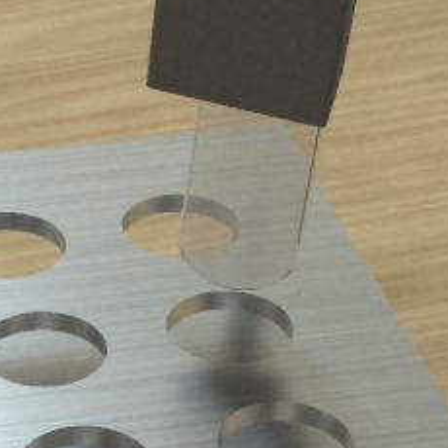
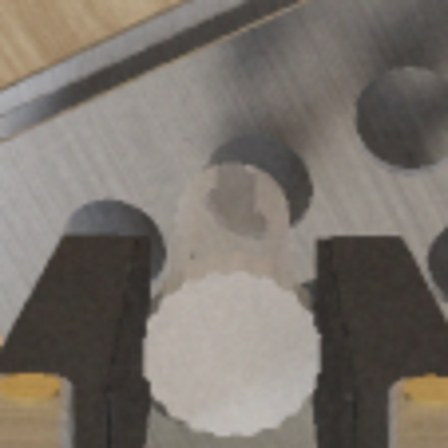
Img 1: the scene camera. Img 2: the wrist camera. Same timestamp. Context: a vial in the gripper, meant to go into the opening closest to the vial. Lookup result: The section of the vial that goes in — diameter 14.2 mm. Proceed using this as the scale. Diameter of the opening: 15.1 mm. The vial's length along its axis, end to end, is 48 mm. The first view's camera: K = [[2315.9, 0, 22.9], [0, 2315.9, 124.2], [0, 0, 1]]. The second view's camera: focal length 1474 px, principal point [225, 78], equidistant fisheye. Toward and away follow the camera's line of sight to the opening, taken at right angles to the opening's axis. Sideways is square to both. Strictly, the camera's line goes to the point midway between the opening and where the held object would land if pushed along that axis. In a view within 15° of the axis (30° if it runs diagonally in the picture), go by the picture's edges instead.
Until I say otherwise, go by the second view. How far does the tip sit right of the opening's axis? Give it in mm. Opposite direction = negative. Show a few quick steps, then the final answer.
Tip at [232, 213], opening at [256, 188]
Gap along the axis ≈ 9.6 mm
Pushed straight in, it lands at [244, 186]
Its miss has a component of 12.0 px left
Scale that way ≈ 7.46 px/mm
Offset = 12.0 / 7.46 = 1.6 mm
Final answer: -1.6
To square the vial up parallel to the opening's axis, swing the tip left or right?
right
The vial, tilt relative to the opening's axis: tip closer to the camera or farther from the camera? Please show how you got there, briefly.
Tip at [232, 213]
30 mm back along its center line: [232, 293]
If it were straight, that would be at [188, 318]
The difference has a component of 36.7 px closer to the camera
At about 7.98 px/mm, that's 36.7 / 7.98 = 4.6 mm
Its tail end leans asin(4.6 / 30) = 9° that way, so its tip points farther from the camera
Final answer: farther
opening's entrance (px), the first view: [229, 326]
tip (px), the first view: [237, 252]
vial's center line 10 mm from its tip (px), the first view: [247, 189]
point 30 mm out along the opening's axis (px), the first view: [242, 107]
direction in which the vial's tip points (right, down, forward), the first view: [-0.06, 0.76, 0.65]
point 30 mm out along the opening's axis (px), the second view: [218, 283]
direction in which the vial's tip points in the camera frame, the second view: [0.01, -0.20, 0.98]
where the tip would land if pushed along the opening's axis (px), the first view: [233, 319]
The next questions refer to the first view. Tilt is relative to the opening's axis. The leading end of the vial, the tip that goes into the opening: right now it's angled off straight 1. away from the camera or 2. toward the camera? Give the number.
1
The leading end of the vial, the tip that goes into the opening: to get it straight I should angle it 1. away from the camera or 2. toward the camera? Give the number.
2
